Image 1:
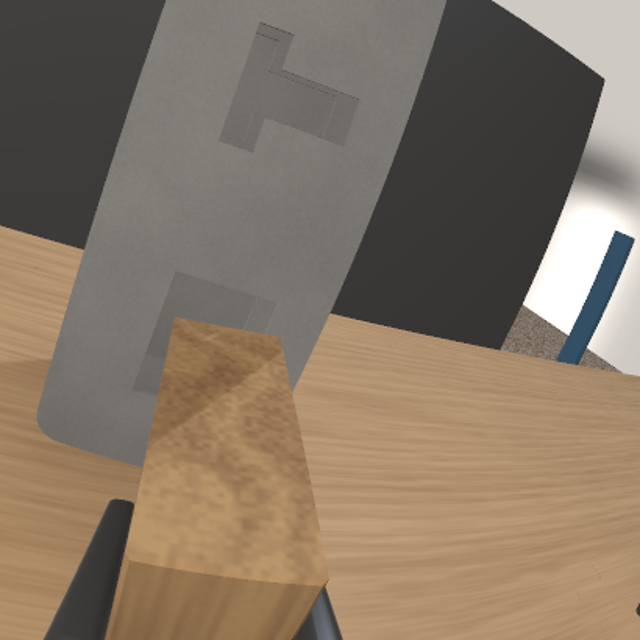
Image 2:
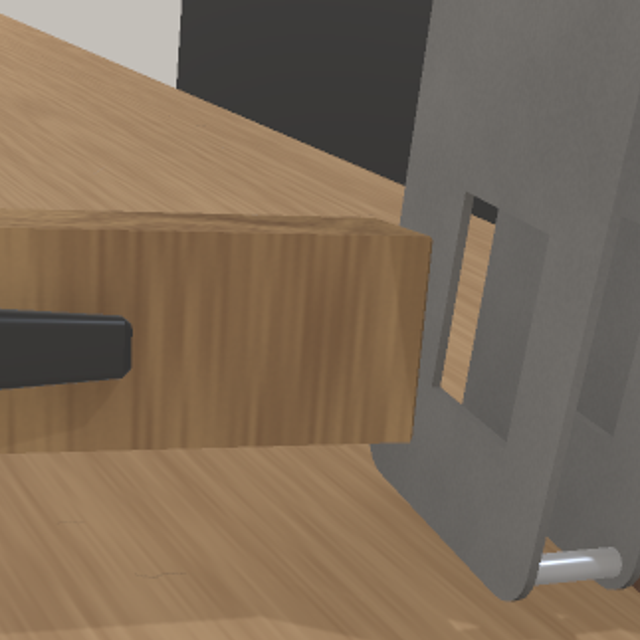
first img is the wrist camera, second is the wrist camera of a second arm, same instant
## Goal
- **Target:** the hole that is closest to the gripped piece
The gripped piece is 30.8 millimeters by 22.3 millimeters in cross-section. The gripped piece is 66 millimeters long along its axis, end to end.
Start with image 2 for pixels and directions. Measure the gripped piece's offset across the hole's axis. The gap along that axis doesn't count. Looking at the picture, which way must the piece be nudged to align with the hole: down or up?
Up
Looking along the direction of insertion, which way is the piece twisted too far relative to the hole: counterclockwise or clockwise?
counterclockwise
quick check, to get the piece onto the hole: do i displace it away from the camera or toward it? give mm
away from the camera, 1 mm
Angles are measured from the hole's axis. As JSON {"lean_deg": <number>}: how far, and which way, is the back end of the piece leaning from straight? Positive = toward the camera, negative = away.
{"lean_deg": -4}
